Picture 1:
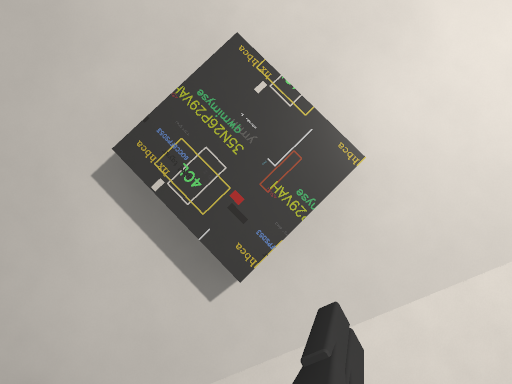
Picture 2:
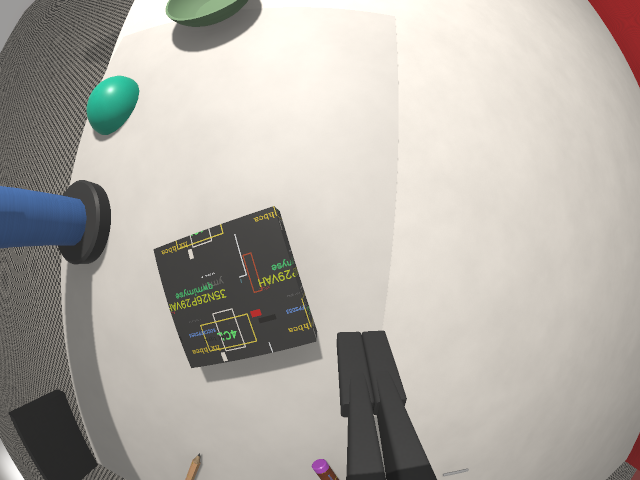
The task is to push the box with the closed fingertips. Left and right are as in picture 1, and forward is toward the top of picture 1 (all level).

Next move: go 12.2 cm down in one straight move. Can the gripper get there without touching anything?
No
